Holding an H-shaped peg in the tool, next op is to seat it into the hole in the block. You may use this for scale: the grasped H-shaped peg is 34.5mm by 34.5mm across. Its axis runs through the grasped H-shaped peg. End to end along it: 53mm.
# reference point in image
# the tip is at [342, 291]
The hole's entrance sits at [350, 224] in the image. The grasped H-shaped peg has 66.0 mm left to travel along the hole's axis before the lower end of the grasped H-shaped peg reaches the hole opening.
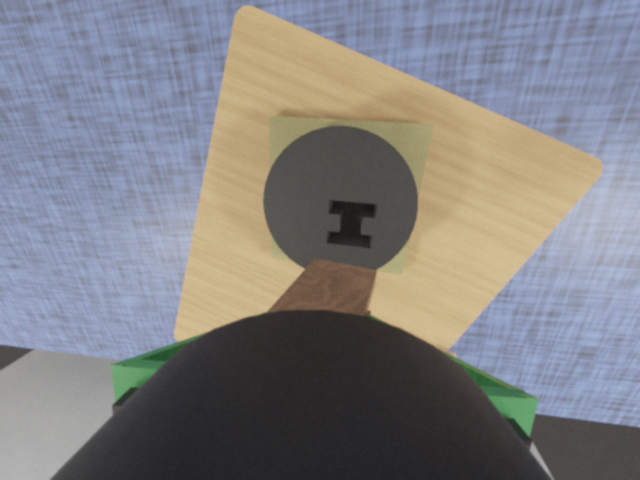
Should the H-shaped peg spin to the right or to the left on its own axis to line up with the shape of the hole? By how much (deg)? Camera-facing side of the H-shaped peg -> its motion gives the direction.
Right, 1°
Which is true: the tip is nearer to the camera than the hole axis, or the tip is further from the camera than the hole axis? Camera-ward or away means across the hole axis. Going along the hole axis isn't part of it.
Further
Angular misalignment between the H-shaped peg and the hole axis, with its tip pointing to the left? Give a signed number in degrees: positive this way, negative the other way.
-10
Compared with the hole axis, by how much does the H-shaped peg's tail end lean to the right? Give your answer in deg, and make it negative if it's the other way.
-10
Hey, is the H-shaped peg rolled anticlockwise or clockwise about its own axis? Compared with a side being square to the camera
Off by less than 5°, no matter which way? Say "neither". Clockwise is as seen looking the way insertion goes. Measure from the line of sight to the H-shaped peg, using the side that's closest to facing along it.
Anticlockwise
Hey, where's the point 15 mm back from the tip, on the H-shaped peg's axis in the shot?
[334, 306]
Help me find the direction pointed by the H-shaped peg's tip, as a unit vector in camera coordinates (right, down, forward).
[0.34, -0.33, 0.88]
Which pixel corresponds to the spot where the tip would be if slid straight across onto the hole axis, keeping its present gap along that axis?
[345, 262]
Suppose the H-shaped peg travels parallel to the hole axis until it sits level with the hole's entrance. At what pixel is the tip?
[348, 246]
